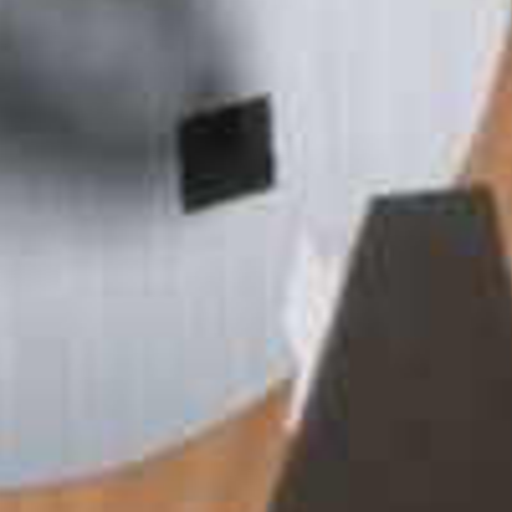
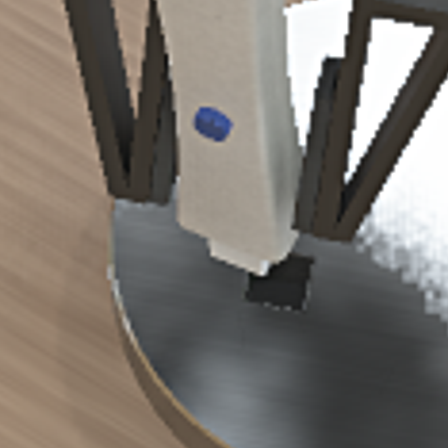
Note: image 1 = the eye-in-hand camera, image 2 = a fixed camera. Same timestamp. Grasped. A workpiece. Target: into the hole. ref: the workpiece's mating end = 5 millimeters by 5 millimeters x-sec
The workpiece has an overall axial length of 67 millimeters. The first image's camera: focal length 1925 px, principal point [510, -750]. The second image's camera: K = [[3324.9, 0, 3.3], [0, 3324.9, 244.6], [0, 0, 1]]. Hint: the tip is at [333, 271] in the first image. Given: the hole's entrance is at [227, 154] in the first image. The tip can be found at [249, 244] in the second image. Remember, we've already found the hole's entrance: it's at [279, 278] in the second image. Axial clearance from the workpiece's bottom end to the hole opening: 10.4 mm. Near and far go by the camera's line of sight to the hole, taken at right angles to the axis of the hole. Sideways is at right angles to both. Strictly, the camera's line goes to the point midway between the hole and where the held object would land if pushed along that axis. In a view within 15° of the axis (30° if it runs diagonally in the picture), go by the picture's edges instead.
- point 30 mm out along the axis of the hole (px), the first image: [447, 464]
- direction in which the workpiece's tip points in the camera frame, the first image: [-0.43, -0.10, 0.90]
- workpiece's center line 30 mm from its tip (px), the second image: [228, 57]
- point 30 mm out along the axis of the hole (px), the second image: [285, 115]
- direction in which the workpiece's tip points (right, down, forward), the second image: [0.12, 0.49, 0.87]
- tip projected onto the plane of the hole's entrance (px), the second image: [248, 297]
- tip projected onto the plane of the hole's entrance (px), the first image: [267, 181]
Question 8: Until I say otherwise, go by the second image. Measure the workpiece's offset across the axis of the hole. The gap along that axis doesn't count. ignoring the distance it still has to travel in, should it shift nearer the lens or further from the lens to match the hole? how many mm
further from the lens, 1.9 mm
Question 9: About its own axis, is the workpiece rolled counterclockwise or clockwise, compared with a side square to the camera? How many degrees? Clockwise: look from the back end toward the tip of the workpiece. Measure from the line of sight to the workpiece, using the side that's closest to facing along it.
clockwise, 32°
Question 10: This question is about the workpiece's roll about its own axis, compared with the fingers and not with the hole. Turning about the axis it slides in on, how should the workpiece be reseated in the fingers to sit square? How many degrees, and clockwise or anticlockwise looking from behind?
15 degrees anticlockwise
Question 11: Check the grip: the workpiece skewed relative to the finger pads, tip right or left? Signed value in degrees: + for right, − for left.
6
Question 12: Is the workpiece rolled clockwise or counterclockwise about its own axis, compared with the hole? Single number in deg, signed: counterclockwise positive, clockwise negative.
-15
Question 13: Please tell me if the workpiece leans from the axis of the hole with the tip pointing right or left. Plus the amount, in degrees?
right, 4°
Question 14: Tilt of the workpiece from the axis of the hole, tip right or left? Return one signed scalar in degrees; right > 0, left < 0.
4
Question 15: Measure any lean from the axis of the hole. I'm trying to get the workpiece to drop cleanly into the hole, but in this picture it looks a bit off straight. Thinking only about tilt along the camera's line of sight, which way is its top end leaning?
Away from the camera
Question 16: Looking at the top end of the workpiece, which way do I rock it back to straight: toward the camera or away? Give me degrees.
Toward the camera, 2°
